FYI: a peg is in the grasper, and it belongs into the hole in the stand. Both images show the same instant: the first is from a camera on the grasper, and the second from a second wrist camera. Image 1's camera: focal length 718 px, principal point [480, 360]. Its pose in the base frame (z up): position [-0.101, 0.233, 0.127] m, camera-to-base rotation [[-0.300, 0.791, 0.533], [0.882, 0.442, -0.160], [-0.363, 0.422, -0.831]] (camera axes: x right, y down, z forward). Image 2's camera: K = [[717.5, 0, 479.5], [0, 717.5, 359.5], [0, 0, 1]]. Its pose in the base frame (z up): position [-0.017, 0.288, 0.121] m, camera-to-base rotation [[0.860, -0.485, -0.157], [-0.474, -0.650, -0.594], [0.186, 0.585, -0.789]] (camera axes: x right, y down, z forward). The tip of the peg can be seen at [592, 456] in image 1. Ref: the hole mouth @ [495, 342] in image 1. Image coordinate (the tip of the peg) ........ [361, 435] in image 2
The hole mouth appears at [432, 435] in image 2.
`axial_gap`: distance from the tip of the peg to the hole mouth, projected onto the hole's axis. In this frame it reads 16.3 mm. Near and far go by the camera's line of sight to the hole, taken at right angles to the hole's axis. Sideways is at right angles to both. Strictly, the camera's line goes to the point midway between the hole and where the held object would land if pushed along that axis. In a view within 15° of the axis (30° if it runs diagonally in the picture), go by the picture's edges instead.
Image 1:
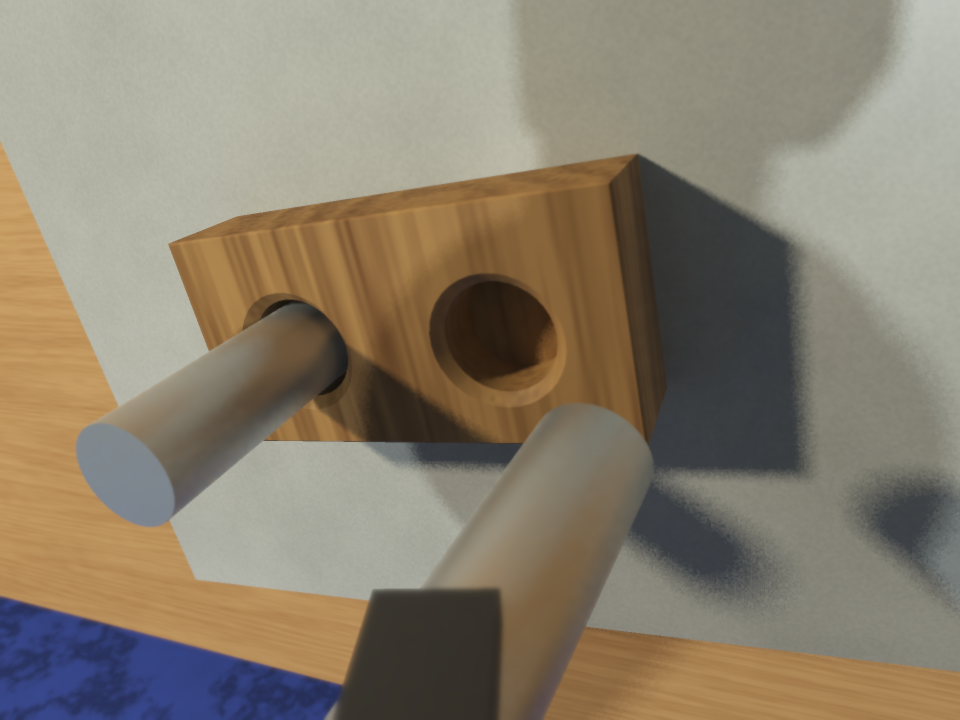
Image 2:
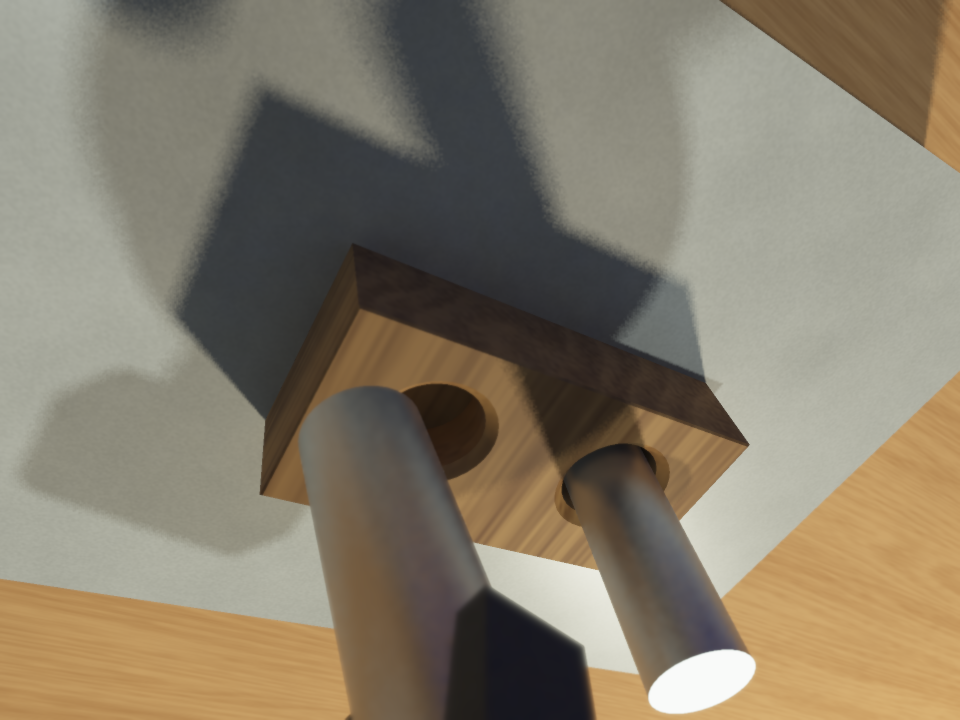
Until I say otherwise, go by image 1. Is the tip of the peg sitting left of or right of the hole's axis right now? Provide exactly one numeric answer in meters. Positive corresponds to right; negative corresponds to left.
0.0192

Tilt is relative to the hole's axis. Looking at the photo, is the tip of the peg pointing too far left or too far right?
It's pointing too far right.

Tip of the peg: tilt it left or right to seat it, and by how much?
Left by 3.2°

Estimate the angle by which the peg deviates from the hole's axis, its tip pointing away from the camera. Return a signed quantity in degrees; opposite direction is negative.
-7.4

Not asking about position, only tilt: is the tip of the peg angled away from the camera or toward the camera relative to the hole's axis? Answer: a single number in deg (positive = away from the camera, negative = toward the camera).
-7.4

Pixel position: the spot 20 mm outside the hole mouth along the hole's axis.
[440, 407]

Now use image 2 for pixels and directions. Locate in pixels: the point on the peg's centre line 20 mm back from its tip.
[399, 559]

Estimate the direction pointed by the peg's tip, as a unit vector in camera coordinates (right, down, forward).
[-0.32, -0.57, 0.76]

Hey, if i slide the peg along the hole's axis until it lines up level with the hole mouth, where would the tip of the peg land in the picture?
[355, 359]

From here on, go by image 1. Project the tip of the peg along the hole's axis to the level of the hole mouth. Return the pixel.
[618, 395]
